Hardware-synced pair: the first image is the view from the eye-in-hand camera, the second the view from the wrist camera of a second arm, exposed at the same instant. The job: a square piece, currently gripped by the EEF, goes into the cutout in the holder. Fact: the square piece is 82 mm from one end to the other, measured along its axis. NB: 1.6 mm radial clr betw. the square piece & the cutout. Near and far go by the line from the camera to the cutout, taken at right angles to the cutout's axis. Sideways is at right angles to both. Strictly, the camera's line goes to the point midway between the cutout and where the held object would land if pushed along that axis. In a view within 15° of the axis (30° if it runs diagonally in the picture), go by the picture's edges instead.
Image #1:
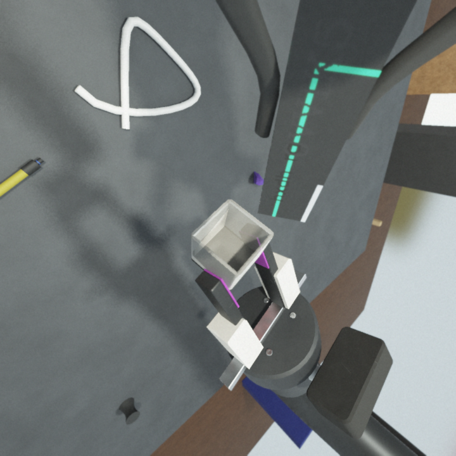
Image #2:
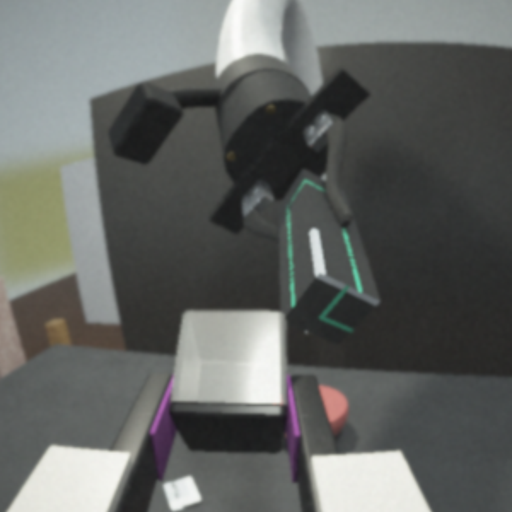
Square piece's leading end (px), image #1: (283, 199)
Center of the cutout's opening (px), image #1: (233, 234)
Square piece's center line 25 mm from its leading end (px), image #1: (295, 162)
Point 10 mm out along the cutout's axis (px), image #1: (236, 225)
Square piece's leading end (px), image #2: (330, 311)
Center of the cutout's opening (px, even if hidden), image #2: (236, 340)
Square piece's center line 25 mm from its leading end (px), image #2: (323, 266)
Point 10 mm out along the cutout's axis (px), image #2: (238, 316)
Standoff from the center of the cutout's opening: 7 mm
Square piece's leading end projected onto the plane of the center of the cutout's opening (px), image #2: (332, 328)
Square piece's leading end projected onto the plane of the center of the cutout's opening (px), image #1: (279, 206)
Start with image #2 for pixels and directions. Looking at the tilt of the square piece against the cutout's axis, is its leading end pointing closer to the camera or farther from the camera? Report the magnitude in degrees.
9° closer
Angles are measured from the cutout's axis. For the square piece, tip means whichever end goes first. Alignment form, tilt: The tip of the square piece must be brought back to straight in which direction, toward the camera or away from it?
The tip must be brought back 9° away from the camera.
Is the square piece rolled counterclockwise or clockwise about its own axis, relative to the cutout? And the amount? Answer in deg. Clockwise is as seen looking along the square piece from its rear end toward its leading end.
27° counterclockwise
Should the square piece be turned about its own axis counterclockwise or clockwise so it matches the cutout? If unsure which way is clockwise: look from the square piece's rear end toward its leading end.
Clockwise
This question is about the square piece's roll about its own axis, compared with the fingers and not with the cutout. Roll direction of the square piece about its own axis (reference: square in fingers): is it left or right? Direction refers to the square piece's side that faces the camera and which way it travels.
Left
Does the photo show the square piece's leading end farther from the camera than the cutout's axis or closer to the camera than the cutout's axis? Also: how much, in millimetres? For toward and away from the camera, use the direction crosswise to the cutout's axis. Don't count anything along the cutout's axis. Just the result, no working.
6 mm closer
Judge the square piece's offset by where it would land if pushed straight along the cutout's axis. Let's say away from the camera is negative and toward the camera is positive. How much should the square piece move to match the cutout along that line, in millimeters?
-6 mm
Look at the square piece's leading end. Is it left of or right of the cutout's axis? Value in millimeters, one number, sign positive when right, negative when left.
31
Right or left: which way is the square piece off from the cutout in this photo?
It's off to the right.
